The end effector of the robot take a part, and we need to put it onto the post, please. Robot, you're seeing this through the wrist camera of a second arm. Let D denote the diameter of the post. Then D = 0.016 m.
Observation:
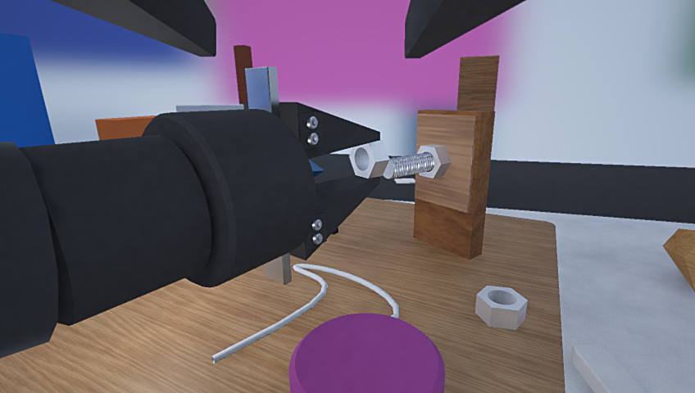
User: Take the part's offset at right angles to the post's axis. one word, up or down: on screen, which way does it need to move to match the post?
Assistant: down

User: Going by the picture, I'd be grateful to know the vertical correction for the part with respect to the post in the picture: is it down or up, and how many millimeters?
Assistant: Down, 10.1 mm

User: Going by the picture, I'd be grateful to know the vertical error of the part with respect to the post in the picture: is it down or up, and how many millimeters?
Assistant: Up, 10.1 mm

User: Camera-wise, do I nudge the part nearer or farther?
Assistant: farther

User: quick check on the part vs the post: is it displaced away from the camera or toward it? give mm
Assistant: toward the camera, 2.8 mm
